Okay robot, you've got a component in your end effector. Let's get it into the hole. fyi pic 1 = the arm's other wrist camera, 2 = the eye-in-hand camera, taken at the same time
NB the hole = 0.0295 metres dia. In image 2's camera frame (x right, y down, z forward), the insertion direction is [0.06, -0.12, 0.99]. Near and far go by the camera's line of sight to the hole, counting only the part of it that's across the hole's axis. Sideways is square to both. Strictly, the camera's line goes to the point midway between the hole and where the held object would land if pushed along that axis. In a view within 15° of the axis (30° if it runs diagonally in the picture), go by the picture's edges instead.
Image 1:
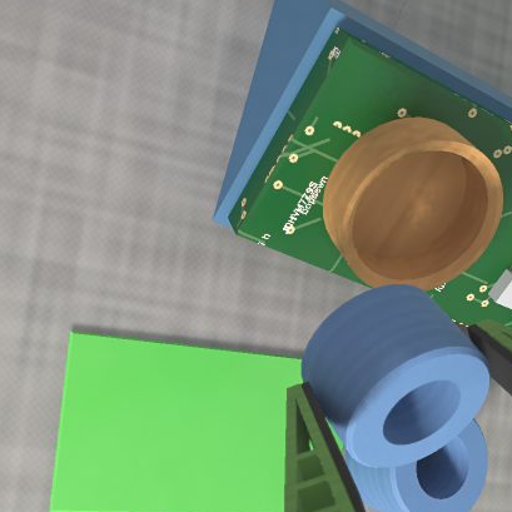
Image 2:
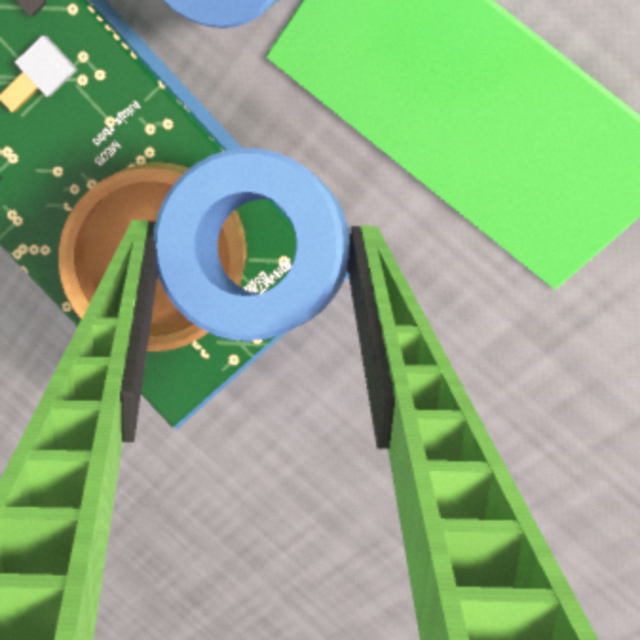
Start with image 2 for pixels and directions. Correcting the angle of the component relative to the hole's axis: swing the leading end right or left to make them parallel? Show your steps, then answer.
Leading end at (263, 246)
10 mm back along its center line: (254, 245)
If it were straight, that would be at (261, 256)
The difference has a component of 7.9 px left
At about 6.43 px/mm, that's 7.9 / 6.43 = 1.2 mm
Its tail end leans asin(1.2 / 10) = 7° that way, so its leading end points right
Final answer: Left
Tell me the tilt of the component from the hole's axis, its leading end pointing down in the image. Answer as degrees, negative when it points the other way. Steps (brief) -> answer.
Leading end at (263, 246)
10 mm back along its center line: (254, 245)
If it were straight, that would be at (261, 256)
The difference has a component of 11.0 px up in the image
At about 6.35 px/mm, that's 11.0 / 6.35 = 1.7 mm
Its tail end leans asin(1.7 / 10) = 10° that way, so its leading end points down in the image
Final answer: 10
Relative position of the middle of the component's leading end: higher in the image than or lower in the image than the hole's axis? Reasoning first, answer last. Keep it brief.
Leading end at (263, 246), hole at (150, 260)
Gap along the axis ≈ 22.1 mm
Pushed straight in, it lands at (266, 227)
Its miss has a component of 34.2 px up in the image
Scale that way ≈ 5.32 px/mm
Offset = 34.2 / 5.32 = 6.4 mm
Final answer: Higher
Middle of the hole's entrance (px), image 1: (423, 221)
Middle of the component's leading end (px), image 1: (369, 345)
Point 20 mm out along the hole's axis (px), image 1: (466, 270)
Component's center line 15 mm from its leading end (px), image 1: (411, 400)
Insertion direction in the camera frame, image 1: [-0.21, -0.55, 0.81]
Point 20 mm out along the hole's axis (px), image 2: (135, 280)
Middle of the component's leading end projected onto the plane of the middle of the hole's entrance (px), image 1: (332, 285)
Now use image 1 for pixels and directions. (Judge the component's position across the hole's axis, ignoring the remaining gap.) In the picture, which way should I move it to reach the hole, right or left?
right
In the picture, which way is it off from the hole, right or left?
left
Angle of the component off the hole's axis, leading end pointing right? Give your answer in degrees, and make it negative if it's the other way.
-4
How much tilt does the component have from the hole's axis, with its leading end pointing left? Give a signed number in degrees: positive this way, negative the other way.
4
